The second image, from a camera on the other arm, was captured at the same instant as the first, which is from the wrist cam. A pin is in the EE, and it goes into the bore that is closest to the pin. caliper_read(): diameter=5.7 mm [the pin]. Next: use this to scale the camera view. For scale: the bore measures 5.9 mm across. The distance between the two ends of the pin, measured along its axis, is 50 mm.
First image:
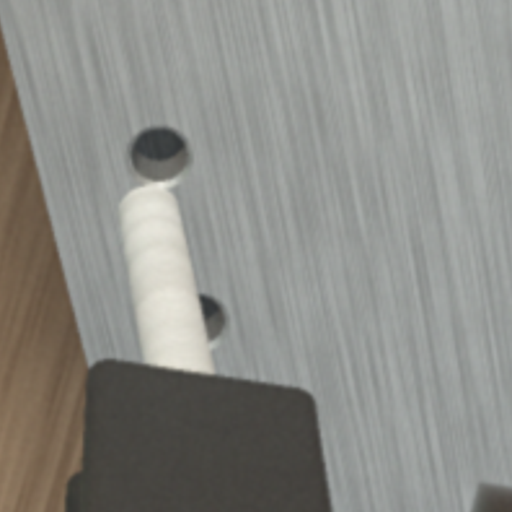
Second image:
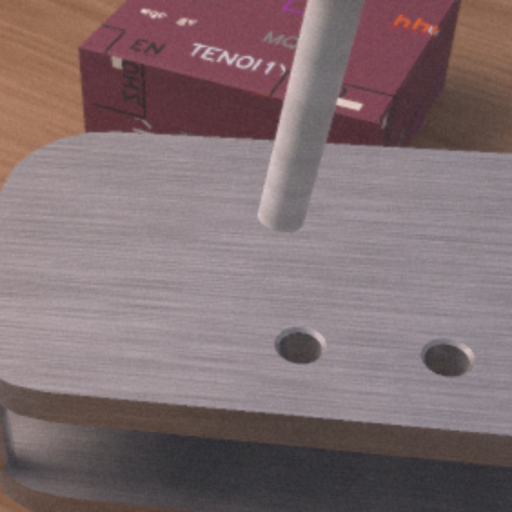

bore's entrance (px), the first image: (159, 157)
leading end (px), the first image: (148, 212)
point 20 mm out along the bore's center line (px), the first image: (161, 239)
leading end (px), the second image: (280, 218)
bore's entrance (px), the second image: (300, 345)
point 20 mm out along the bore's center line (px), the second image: (313, 233)
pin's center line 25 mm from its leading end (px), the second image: (328, 29)
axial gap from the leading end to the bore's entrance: 22 mm
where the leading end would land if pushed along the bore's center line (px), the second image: (270, 344)
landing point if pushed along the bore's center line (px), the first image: (147, 122)
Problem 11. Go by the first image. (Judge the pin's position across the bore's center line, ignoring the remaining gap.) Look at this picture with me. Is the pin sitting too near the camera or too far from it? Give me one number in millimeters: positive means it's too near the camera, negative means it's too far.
+4 mm
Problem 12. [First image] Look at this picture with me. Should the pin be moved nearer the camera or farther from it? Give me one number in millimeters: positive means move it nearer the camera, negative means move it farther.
-4 mm
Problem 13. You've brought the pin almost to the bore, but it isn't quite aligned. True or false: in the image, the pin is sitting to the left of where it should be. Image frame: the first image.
True
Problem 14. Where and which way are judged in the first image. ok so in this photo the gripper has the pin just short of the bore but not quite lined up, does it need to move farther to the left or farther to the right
farther to the right
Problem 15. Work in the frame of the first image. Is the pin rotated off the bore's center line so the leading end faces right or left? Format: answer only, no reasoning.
left
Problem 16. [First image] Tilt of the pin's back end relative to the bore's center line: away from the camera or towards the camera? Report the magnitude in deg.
away, 7°
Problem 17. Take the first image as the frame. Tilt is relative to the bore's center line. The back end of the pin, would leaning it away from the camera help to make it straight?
No
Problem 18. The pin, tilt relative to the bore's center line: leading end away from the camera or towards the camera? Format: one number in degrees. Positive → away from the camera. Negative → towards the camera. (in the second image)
-4
